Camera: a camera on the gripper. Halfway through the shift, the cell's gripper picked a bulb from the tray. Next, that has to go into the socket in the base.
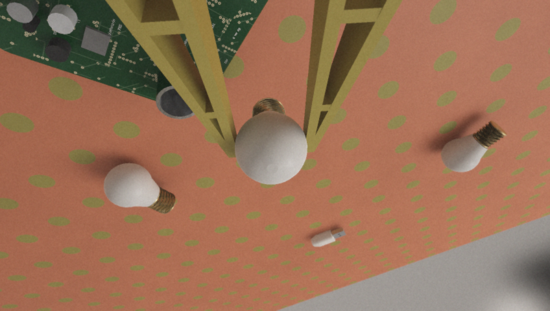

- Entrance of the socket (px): [178, 103]
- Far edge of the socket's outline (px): [182, 116]
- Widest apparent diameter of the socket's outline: 38 px
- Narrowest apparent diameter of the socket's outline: 28 px
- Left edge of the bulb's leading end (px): [252, 113]
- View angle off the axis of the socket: 39.6°
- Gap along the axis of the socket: 6 mm
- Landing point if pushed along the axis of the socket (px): [266, 103]

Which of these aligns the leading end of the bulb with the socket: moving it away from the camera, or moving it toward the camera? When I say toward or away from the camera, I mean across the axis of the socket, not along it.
Toward

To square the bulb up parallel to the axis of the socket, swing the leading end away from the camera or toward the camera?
Toward

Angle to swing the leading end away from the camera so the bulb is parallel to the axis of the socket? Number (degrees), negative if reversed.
-18.1

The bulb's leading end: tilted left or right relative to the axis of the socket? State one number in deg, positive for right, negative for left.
8.8

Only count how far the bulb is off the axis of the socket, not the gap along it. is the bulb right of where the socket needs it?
yes

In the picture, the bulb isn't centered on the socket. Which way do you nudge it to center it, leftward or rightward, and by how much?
Leftward, 36 mm
